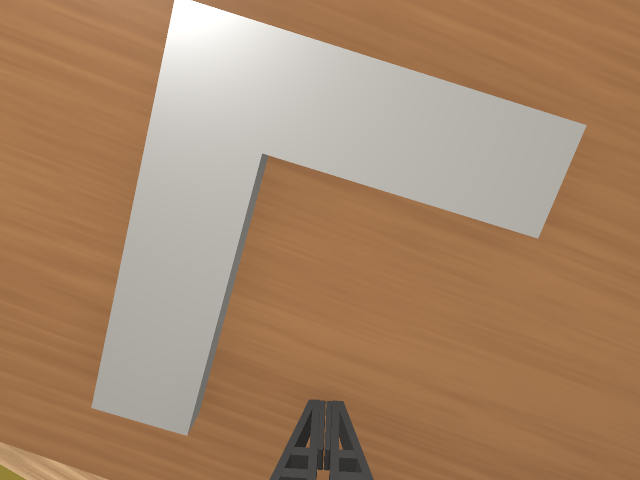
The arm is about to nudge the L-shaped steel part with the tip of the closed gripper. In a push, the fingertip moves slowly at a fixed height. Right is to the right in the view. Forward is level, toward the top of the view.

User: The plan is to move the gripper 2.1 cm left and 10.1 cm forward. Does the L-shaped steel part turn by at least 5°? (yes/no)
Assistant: yes
